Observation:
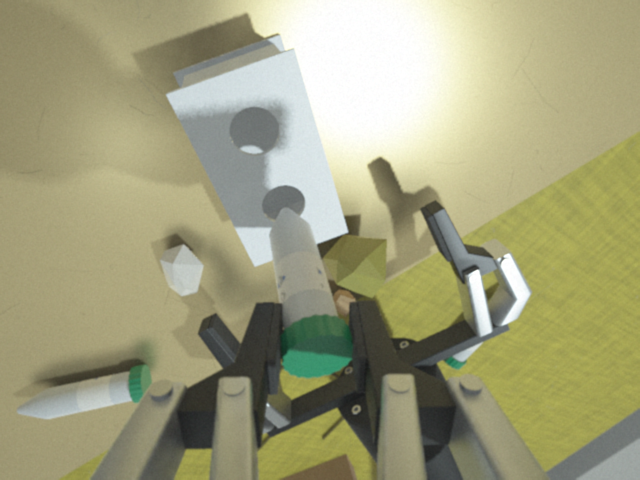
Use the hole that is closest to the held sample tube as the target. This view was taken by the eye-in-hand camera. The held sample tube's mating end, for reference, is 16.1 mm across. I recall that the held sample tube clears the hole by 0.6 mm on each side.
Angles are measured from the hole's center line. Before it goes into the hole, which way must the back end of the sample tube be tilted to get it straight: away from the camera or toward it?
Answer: The back end must be tilted 4.9° toward the camera.
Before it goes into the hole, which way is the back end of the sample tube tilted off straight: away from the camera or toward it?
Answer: The back end is tilted 4.9° away from the camera.
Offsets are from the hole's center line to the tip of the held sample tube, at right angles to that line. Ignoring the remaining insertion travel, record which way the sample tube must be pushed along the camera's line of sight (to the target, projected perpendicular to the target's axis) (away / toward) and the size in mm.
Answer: Toward, 2.9 mm
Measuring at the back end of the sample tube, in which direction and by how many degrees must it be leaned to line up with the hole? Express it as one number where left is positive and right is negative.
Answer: -2.5°
